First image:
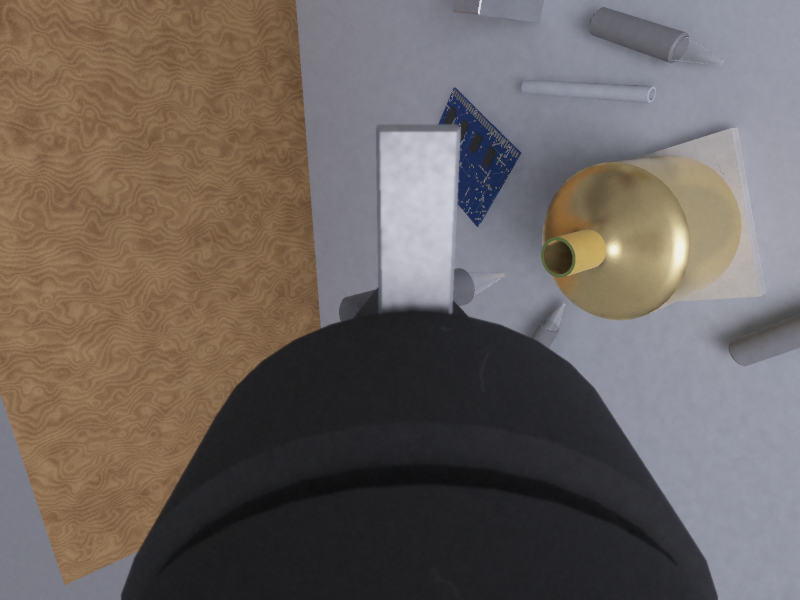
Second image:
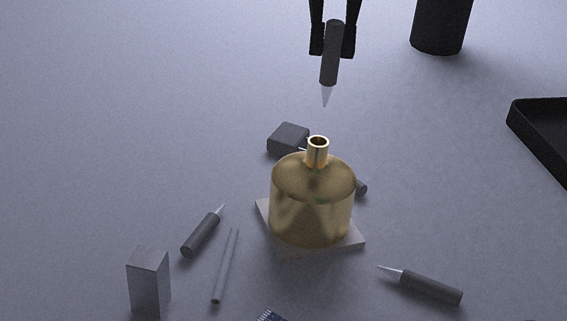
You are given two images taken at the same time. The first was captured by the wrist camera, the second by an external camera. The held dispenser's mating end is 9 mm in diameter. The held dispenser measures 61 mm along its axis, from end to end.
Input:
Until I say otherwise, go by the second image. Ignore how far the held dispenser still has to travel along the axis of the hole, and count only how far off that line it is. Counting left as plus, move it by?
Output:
1.1 mm
